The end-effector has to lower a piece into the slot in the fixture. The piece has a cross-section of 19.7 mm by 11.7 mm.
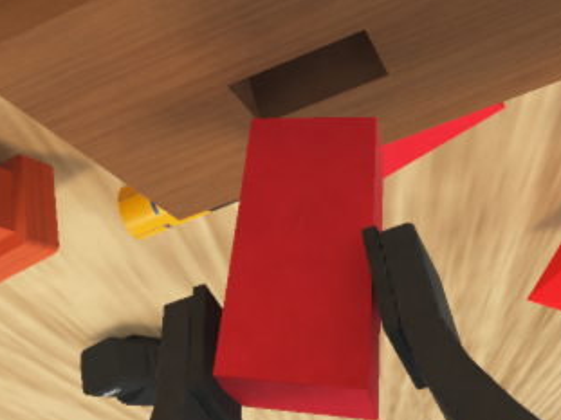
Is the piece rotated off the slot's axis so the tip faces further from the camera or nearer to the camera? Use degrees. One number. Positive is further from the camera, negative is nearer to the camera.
9

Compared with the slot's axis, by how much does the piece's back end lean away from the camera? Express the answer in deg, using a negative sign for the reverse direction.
-9

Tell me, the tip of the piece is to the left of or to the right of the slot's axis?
left

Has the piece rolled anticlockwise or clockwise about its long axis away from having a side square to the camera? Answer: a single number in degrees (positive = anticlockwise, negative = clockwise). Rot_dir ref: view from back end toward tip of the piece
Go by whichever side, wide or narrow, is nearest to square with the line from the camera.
11

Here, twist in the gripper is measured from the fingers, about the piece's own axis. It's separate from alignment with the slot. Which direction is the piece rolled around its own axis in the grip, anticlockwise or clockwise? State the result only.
clockwise

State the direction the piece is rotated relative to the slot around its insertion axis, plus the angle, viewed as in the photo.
clockwise, 10°

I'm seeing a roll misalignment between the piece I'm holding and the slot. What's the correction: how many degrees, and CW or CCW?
10° CCW

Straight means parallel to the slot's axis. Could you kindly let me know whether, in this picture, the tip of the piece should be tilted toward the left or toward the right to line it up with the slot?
The tip should be tilted toward the left.

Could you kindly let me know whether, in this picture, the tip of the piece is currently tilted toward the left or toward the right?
The tip is tilted toward the right.

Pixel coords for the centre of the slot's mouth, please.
(309, 80)

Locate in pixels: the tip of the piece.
(318, 137)

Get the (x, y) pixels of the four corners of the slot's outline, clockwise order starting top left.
(226, 85), (365, 29), (388, 75), (261, 124)

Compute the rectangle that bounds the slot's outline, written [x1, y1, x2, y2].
[226, 29, 388, 124]

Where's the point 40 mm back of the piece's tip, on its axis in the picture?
(296, 392)

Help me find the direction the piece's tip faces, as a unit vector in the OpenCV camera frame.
[0.18, -0.75, 0.64]

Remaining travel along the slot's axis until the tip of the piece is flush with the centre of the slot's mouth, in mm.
10.8 mm
